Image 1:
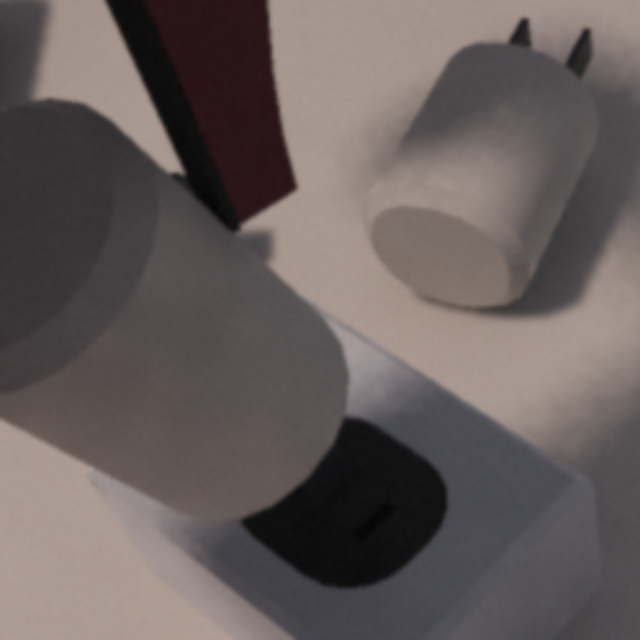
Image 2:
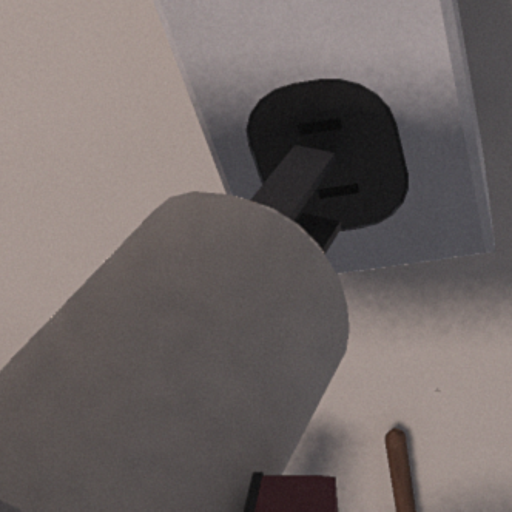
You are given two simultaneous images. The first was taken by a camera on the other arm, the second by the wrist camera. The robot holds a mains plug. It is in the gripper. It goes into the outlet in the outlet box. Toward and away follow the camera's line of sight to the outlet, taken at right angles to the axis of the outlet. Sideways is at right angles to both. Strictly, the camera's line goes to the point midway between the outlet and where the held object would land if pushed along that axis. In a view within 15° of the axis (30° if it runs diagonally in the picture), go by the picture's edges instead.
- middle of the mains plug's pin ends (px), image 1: (318, 459)
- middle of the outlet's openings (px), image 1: (341, 497)
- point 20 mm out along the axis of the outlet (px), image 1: (306, 409)
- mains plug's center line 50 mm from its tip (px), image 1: (72, 283)
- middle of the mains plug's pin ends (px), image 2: (319, 186)
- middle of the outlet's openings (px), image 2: (329, 159)
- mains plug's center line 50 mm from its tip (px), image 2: (93, 503)
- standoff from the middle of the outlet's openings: 8.4 mm
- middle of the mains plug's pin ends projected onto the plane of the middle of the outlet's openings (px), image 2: (325, 153)
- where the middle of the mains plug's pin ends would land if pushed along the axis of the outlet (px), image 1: (332, 494)
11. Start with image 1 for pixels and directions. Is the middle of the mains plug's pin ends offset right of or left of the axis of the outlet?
left
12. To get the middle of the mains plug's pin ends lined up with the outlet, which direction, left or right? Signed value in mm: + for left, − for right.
-0.9
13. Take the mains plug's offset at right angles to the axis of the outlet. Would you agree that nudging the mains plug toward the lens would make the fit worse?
No
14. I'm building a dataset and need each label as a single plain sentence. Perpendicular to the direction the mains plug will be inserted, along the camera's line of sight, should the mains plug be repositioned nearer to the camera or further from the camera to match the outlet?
It should be repositioned nearer to the camera.
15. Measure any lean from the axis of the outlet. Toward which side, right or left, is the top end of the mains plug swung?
left
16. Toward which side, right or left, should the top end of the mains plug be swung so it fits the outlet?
right
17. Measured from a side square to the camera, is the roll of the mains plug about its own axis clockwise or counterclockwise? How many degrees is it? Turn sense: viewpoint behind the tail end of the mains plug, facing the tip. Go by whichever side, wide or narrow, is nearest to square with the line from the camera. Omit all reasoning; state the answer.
clockwise, 9 degrees
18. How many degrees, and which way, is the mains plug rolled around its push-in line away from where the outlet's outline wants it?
10° clockwise.
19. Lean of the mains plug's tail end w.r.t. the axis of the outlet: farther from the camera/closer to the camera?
closer
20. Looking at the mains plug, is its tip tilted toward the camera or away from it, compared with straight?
away
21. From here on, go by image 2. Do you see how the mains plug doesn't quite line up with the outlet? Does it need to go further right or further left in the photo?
It needs to go further right.
